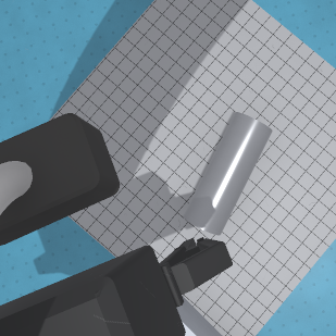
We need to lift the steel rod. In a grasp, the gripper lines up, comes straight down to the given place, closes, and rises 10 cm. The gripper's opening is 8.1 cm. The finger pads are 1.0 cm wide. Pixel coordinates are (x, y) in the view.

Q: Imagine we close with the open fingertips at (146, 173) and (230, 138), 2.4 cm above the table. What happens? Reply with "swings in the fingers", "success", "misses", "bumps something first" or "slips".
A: bumps something first
